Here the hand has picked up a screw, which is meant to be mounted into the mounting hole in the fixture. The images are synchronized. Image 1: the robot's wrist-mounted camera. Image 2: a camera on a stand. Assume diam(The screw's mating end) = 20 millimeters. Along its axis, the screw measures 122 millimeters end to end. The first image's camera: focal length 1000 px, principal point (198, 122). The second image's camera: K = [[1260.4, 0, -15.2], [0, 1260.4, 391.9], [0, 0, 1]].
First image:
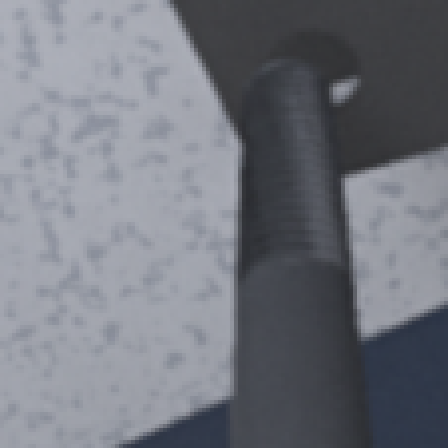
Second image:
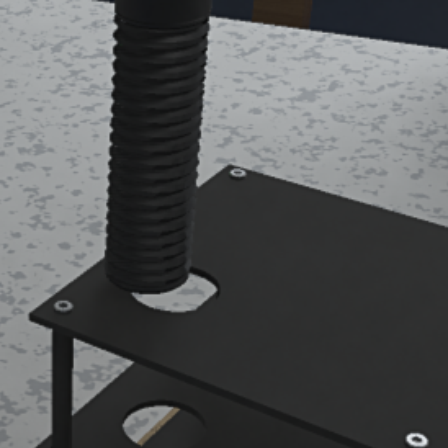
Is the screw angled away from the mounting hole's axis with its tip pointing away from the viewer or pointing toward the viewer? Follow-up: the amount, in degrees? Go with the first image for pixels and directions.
0 degrees
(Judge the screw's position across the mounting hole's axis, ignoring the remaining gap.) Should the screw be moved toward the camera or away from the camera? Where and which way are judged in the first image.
toward the camera
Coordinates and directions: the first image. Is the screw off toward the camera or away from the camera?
away from the camera
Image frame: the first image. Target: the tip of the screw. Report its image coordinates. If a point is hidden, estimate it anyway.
(287, 98)
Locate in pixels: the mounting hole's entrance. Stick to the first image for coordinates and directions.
(311, 74)
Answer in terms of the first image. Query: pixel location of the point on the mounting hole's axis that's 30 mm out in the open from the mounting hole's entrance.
(317, 156)
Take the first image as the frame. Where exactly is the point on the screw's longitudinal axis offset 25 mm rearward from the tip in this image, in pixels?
(290, 167)
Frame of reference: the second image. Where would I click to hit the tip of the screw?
(146, 273)
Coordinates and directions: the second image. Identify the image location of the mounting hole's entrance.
(174, 287)
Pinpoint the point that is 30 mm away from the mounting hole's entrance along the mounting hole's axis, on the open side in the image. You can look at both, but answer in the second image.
(183, 168)
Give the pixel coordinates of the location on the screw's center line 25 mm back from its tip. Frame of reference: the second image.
(152, 175)
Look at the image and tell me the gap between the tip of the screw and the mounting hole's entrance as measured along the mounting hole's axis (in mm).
2.5
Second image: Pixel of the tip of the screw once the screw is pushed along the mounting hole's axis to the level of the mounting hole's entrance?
(146, 283)
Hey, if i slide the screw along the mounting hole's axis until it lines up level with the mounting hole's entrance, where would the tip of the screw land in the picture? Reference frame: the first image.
(287, 91)
